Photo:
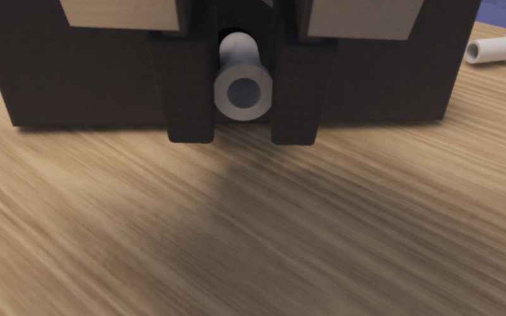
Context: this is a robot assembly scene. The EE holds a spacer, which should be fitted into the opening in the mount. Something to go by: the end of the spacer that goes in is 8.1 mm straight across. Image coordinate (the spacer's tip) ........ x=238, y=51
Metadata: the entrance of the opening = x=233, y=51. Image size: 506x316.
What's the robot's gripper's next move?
Shift the spacer 1.1 mm left. Then push it straight in.
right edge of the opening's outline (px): x=258, y=49
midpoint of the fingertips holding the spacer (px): x=243, y=95
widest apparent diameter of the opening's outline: 50 px
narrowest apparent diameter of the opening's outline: 47 px
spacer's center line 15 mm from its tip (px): x=242, y=82
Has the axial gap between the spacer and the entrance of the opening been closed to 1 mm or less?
yes
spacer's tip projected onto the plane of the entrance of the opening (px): x=238, y=51
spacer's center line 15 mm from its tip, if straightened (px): x=242, y=82
